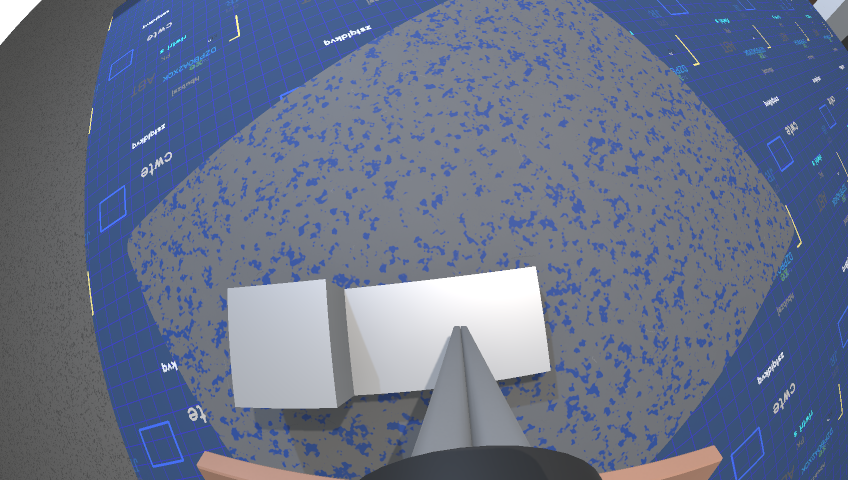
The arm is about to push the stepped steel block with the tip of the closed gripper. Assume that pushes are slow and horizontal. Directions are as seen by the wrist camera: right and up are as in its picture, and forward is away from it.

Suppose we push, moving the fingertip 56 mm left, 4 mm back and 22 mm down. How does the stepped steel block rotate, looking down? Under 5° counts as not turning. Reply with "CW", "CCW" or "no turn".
CW
